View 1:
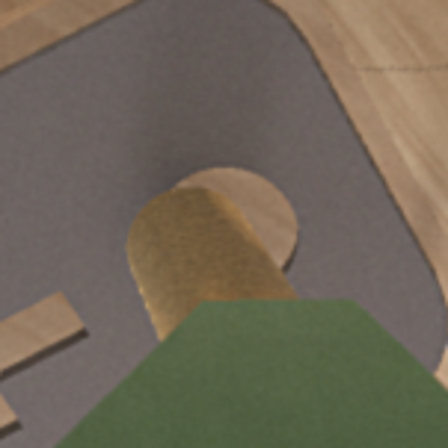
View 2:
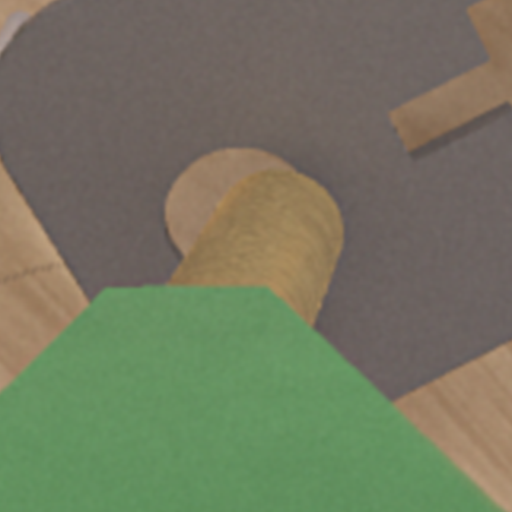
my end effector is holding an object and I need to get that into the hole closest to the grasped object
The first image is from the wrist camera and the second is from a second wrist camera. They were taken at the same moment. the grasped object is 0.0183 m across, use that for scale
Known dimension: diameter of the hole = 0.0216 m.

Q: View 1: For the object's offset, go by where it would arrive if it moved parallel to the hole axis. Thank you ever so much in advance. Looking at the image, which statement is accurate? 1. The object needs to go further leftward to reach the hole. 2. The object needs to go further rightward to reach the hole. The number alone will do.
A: 2

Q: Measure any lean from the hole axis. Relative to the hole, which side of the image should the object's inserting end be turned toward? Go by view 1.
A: Right

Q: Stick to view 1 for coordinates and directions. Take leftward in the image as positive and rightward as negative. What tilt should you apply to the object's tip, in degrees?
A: -11.3°
